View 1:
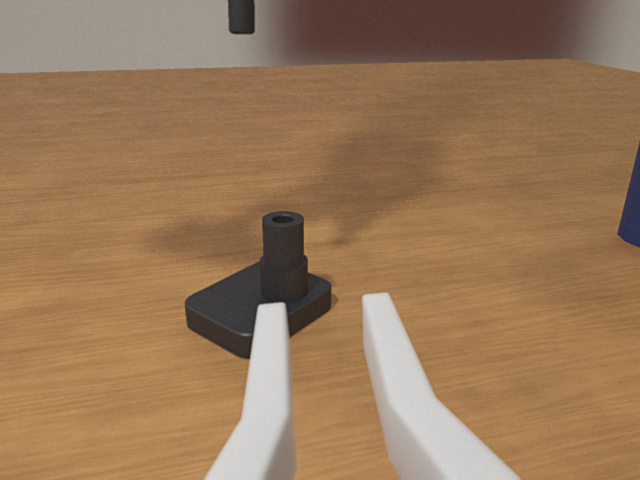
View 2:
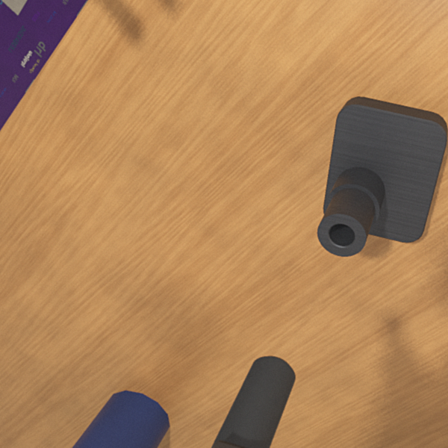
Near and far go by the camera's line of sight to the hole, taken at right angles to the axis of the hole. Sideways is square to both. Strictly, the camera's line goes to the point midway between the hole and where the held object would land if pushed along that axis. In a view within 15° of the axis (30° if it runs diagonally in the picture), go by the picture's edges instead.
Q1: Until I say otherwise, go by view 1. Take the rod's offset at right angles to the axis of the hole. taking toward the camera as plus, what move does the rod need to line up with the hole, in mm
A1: -13.9 mm
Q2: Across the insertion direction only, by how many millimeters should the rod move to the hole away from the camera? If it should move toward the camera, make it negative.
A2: +13.9 mm
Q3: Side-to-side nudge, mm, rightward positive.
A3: 15.1 mm
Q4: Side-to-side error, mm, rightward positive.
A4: -15.1 mm
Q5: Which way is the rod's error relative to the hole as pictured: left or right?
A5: Left
